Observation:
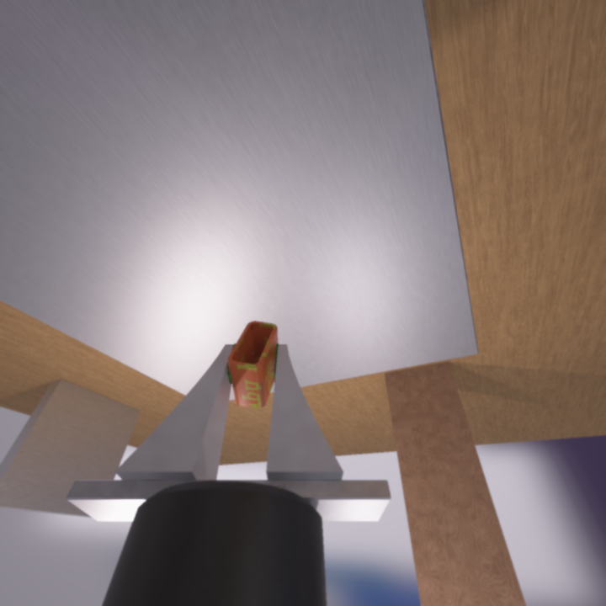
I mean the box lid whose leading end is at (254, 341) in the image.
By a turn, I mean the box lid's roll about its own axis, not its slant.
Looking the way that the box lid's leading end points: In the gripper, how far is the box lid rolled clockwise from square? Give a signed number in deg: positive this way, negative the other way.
-13
